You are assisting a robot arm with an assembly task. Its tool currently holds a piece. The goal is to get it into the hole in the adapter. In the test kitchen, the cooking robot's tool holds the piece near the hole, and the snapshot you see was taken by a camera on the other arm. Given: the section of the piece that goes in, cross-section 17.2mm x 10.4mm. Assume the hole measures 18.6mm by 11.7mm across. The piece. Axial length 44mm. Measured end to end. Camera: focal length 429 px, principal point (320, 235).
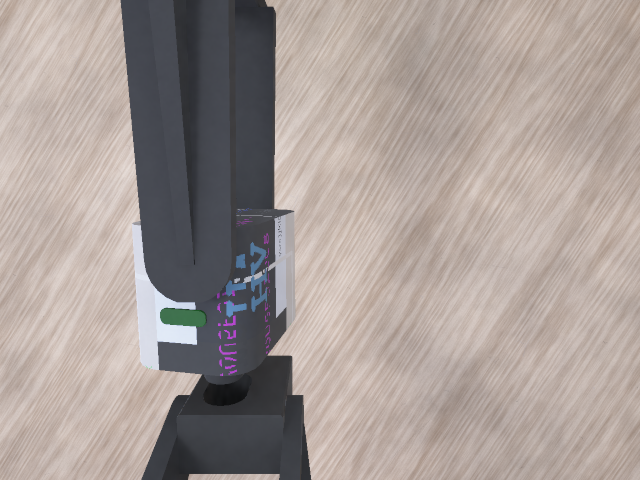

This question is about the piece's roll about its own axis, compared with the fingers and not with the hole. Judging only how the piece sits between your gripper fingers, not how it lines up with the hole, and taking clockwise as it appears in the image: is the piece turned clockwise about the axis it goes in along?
Yes

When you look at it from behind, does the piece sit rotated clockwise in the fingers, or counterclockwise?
clockwise

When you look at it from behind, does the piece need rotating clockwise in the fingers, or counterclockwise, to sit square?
counterclockwise

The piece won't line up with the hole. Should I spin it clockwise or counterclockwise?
Spin it 11° counterclockwise.

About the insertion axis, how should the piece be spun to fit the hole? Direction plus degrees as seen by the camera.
CCW 11°
